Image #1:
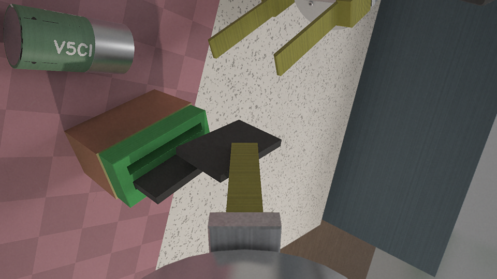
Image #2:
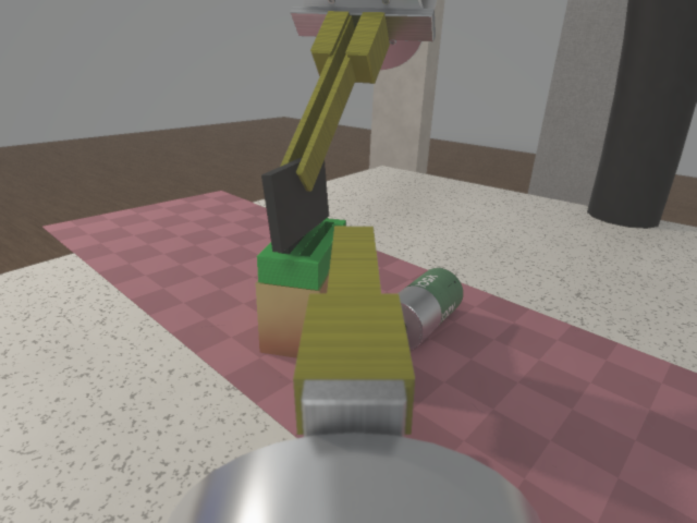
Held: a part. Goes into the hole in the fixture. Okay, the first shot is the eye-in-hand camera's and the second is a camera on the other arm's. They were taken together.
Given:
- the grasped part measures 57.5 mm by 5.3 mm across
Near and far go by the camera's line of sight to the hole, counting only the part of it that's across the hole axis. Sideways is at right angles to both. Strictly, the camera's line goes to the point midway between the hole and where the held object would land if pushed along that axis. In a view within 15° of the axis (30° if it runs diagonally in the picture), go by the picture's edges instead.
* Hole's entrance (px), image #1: (168, 146)
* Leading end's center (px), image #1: (210, 135)
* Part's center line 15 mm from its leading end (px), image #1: (226, 144)
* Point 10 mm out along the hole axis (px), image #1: (177, 151)
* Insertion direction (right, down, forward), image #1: [-0.74, -0.29, 0.60]
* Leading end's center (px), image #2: (303, 232)
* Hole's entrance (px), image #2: (318, 237)
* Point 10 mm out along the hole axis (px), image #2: (318, 221)
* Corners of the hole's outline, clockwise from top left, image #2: (325, 221), (334, 222), (309, 256), (298, 255)
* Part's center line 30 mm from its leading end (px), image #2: (297, 178)
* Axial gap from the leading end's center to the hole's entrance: 12.3 mm
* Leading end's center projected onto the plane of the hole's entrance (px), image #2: (303, 253)
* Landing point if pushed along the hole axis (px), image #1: (198, 130)

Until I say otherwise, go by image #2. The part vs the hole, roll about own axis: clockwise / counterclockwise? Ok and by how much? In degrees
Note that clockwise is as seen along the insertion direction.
Clockwise, 10°

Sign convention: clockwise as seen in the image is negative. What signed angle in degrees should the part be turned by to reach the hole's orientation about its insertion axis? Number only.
10

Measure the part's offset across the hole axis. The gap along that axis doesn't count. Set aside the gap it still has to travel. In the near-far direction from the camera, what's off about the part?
It's too near the camera.

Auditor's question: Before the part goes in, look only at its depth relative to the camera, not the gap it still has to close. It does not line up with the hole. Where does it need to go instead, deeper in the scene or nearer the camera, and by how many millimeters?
Deeper in the scene, 24.3 mm

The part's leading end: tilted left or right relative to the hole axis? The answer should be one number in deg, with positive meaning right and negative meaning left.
6

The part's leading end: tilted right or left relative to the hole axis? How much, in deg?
Right, 6°

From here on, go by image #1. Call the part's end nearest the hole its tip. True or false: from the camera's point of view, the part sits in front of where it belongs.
False

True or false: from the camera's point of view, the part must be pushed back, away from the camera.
False

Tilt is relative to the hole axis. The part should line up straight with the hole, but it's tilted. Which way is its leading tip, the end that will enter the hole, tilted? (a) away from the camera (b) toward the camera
b

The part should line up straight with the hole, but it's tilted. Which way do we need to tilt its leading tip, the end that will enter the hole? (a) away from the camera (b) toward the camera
a
